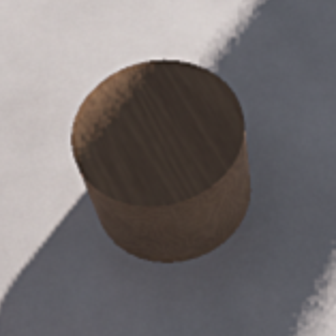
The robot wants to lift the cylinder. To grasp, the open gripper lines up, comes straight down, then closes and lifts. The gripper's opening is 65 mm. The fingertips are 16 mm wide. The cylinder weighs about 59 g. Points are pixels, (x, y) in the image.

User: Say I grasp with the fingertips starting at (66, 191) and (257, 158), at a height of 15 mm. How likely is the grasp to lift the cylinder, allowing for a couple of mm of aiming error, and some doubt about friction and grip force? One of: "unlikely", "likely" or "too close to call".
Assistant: likely
